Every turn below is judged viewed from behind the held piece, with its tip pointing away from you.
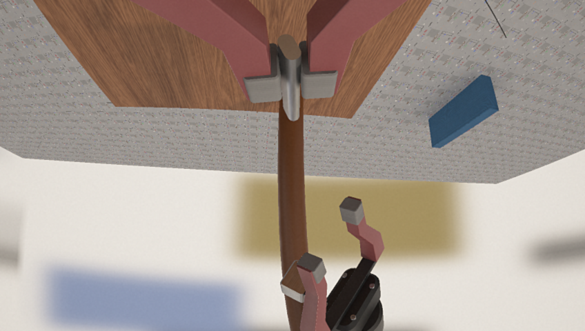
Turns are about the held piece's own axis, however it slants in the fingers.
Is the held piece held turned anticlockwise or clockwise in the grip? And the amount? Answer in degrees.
21° anticlockwise
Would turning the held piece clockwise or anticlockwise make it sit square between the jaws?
clockwise
